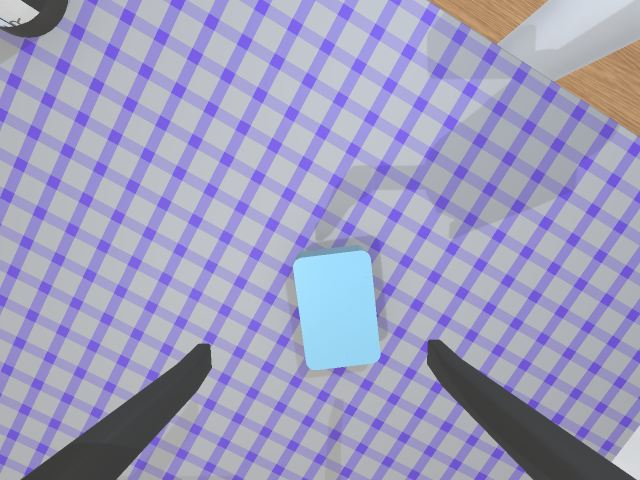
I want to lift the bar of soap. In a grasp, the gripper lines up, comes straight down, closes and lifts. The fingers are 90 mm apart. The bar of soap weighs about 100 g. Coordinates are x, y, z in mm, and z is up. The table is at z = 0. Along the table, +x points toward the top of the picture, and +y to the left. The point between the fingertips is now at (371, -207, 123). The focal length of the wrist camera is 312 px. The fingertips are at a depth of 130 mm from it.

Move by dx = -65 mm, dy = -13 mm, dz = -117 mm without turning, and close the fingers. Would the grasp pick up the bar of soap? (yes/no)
no

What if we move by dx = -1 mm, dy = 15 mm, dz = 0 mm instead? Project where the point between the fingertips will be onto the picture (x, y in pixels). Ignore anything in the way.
(282, 357)

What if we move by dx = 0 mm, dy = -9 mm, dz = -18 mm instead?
(337, 335)

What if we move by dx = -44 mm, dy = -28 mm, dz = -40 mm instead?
(368, 393)

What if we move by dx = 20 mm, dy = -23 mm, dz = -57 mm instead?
(357, 274)
